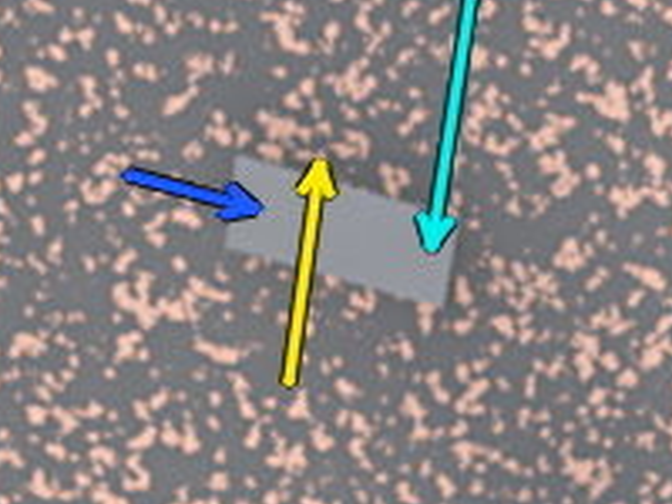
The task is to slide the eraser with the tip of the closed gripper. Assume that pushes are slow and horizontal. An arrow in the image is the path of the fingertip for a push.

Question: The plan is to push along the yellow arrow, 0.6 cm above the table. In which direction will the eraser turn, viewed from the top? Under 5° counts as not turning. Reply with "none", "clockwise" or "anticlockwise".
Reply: clockwise
